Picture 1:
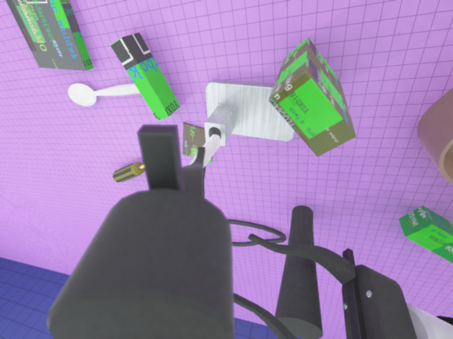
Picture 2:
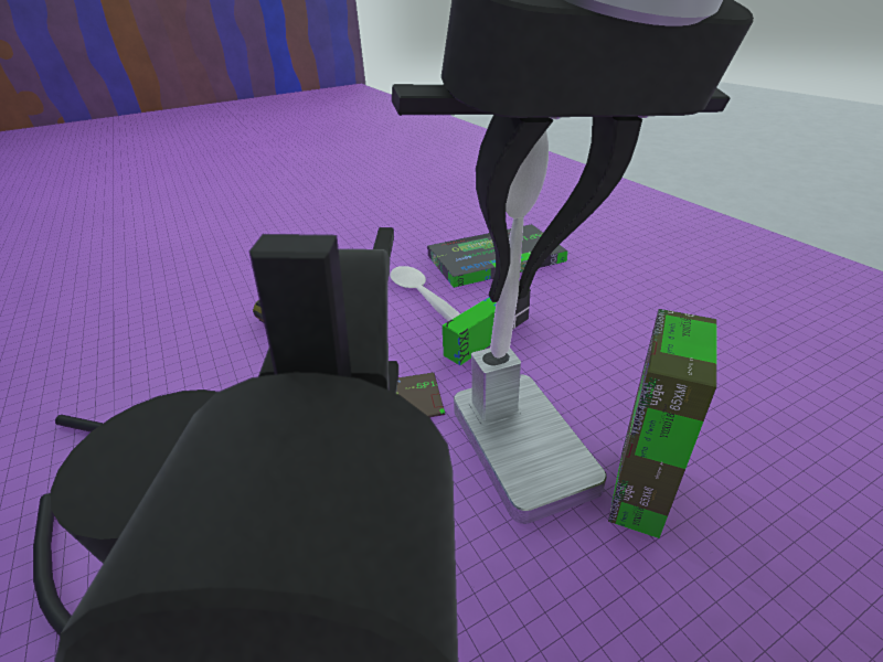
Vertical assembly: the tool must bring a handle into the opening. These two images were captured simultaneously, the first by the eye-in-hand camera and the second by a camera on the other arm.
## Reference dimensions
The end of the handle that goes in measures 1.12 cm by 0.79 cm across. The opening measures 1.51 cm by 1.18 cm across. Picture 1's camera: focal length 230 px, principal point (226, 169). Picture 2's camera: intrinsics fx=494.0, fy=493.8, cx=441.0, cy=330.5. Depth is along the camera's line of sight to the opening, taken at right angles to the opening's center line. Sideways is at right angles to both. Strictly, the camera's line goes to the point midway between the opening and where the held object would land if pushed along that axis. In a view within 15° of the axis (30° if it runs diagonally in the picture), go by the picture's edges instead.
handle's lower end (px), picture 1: (217, 138)
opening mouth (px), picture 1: (214, 134)
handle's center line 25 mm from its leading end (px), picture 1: (207, 151)
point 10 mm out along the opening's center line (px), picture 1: (211, 140)
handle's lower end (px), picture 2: (499, 354)
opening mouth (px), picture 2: (495, 357)
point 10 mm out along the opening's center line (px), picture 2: (496, 343)
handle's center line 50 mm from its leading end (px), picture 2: (511, 269)
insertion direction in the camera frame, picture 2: [0.04, 0.81, 0.58]
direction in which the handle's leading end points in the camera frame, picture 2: [-0.05, 0.83, 0.55]
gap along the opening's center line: 5.4 mm
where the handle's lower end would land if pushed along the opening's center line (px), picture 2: (498, 362)
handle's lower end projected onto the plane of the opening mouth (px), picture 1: (219, 135)

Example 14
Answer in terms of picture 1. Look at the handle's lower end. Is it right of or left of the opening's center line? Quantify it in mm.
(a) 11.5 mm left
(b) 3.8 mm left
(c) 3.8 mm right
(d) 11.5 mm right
c

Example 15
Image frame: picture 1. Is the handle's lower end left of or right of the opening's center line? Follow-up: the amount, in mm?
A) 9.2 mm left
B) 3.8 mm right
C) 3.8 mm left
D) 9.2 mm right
B

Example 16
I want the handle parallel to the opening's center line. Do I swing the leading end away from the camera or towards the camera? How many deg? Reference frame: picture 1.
towards, 5°

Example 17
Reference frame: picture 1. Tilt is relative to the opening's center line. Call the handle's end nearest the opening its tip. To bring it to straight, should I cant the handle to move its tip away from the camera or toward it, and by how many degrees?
Tip toward the camera, 5°

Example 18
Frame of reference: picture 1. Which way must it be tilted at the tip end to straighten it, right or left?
left

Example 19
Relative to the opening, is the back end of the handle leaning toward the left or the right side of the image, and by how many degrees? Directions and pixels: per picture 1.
Toward the left side, 3 degrees

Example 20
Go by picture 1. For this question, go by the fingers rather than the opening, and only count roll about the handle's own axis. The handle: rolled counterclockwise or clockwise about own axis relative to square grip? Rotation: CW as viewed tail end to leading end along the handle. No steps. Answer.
counterclockwise

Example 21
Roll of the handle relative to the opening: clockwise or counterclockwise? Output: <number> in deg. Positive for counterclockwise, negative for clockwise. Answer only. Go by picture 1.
20

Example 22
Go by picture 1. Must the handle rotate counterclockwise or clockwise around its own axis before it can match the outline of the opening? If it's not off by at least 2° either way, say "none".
clockwise
